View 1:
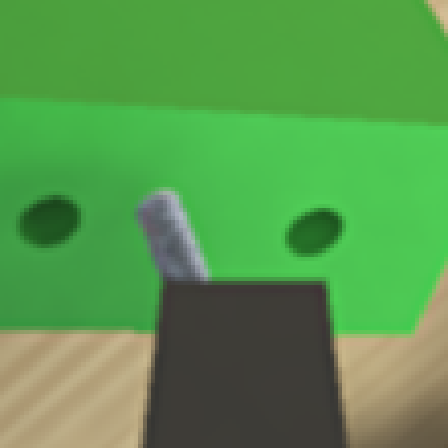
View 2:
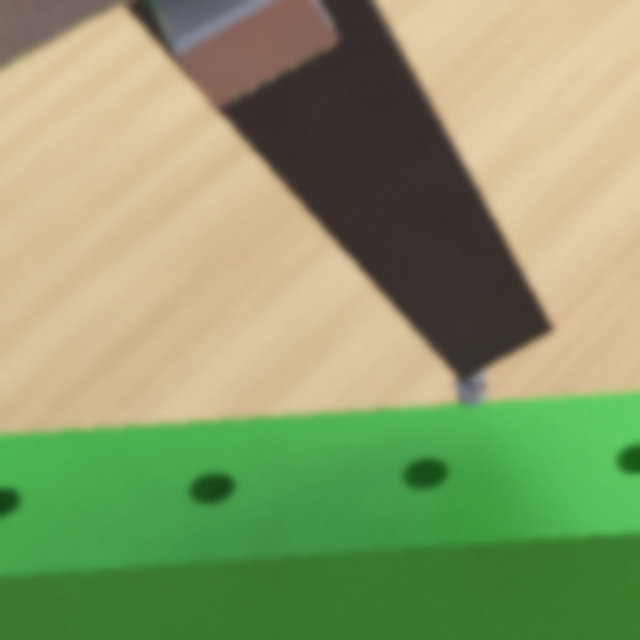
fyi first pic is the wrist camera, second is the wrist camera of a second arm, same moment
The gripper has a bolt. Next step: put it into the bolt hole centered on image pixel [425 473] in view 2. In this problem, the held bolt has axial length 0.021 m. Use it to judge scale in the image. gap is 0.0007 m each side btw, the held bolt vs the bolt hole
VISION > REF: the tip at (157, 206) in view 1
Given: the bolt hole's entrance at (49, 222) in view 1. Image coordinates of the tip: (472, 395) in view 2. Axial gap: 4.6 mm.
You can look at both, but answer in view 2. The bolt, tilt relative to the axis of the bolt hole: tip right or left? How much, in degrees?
Unclear from this view: somewhere between 10 deg left and 20 deg right. A closer look or another angle would help.
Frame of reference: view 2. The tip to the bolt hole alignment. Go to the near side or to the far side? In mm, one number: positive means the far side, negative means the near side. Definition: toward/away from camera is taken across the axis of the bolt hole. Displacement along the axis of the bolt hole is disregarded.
-4.6
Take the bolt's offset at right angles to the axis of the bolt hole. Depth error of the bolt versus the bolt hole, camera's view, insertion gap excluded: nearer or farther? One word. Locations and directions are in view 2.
farther
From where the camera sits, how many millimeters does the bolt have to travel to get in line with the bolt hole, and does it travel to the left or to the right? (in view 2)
5.4 mm, to the left
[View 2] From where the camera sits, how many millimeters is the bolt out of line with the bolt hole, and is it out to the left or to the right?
5.4 mm, to the right
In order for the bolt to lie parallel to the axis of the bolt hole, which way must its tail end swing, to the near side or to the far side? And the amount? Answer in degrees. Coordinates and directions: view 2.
Hard to tell from this view: somewhere between 10 deg to the near side and 20 deg to the far side. A closer look or another angle would help.
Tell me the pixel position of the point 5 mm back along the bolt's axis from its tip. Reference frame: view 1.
(179, 265)
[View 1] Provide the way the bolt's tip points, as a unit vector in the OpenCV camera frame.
[-0.30, -0.80, 0.52]
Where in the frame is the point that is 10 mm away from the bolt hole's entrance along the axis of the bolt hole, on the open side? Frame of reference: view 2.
(411, 393)
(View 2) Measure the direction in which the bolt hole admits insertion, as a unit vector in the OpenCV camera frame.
[0.03, 0.73, 0.68]
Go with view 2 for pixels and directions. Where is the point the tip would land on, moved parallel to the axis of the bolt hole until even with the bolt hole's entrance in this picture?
(477, 431)
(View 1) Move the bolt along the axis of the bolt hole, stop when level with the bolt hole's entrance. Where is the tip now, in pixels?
(137, 161)
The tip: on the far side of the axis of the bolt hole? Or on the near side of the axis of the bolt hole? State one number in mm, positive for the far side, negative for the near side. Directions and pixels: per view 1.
-2.0
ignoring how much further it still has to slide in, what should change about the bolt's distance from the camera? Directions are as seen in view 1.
make it farther
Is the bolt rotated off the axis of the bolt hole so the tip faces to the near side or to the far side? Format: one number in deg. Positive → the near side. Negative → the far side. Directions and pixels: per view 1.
8
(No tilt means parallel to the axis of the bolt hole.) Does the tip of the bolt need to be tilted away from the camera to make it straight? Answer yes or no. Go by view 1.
yes
